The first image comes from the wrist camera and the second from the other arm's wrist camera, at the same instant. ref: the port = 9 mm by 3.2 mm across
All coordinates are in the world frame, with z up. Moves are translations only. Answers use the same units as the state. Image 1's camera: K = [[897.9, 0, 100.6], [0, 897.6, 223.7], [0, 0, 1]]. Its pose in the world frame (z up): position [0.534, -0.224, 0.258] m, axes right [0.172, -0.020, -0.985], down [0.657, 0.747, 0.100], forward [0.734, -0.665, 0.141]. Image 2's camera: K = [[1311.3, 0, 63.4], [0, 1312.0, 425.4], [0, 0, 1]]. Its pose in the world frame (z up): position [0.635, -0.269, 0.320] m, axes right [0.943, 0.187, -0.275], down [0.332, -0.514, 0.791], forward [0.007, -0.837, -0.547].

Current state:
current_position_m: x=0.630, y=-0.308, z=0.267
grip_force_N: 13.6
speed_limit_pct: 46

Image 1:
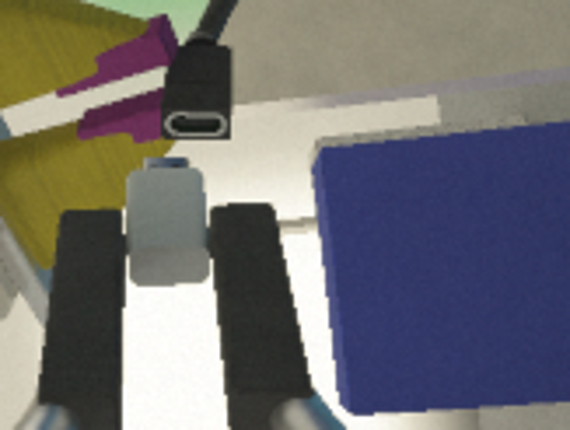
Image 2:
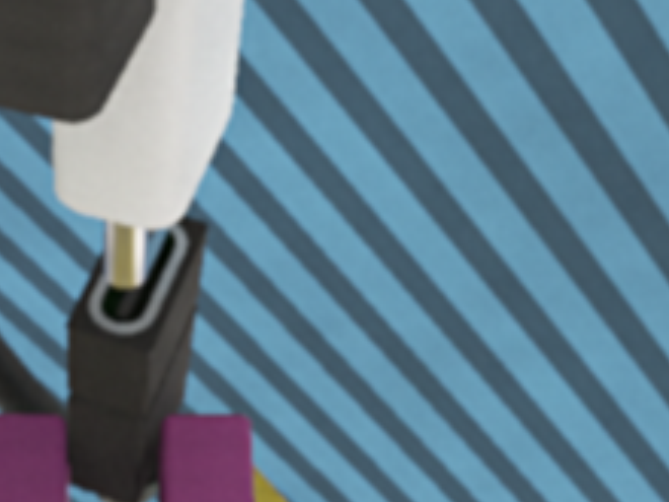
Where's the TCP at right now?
x=0.630, y=-0.308, z=0.267

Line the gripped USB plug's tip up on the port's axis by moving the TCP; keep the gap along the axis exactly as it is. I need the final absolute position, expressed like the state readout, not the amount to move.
x=0.629, y=-0.308, z=0.262
